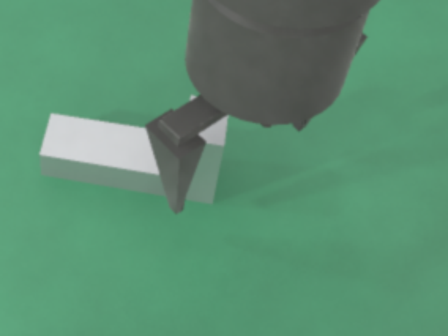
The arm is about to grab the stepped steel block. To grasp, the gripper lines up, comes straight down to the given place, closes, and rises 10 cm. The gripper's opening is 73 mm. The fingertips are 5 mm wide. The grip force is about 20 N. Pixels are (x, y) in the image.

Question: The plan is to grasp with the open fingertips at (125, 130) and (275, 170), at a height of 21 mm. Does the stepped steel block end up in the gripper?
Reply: Yes.
